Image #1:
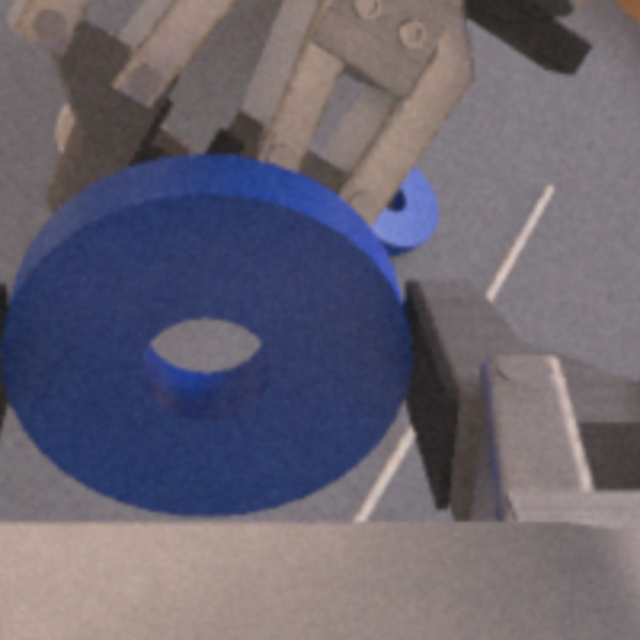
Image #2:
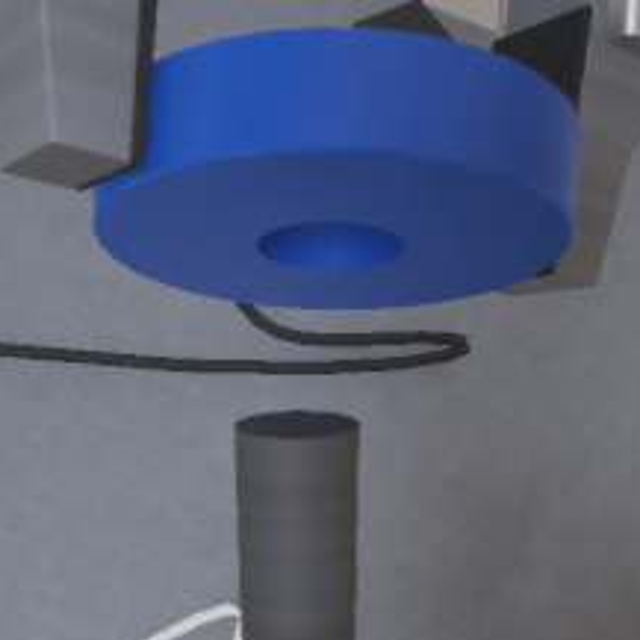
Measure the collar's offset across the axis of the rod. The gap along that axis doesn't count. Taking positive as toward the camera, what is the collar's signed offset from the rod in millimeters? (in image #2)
-4.9 mm

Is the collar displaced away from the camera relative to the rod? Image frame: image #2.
Yes

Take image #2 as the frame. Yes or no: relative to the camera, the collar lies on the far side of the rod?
Yes

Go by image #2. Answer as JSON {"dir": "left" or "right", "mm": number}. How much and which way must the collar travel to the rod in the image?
{"dir": "left", "mm": 3.1}

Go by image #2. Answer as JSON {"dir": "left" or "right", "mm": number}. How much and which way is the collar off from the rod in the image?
{"dir": "right", "mm": 3.1}

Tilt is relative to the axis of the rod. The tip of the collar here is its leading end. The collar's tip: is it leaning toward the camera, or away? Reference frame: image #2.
toward

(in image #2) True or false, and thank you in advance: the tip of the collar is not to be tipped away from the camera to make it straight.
False

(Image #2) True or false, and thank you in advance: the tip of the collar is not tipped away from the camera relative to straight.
True

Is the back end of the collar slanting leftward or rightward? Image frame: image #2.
It slants rightward.
